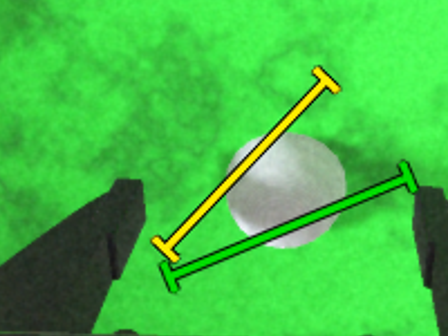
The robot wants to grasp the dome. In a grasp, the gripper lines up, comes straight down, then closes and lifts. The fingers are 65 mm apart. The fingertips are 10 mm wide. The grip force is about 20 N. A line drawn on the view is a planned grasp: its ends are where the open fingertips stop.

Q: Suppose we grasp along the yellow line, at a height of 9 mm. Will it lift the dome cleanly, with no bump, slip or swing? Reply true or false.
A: false
